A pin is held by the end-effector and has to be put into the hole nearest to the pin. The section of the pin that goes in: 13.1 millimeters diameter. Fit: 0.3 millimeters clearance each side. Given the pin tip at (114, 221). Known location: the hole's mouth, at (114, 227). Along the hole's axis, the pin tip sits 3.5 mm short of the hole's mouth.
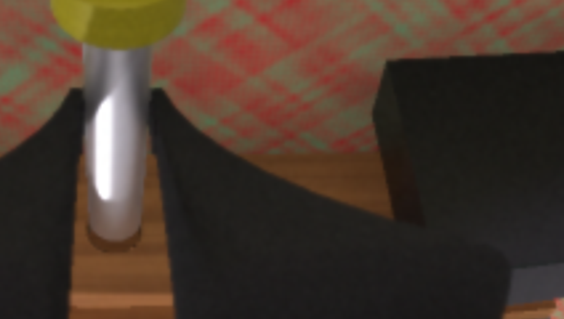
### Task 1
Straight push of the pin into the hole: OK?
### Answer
Yes. It's lined up and straight, so push it straight in.
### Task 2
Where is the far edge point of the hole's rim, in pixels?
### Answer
(115, 204)
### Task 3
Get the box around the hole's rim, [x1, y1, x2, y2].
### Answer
[88, 204, 141, 251]
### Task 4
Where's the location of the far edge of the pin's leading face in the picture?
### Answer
(115, 205)
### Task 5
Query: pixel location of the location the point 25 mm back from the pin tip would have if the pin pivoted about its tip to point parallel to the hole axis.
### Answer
(115, 167)
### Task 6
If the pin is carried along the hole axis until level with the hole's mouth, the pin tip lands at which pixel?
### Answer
(114, 228)
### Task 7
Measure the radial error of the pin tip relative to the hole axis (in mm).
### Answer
0.1
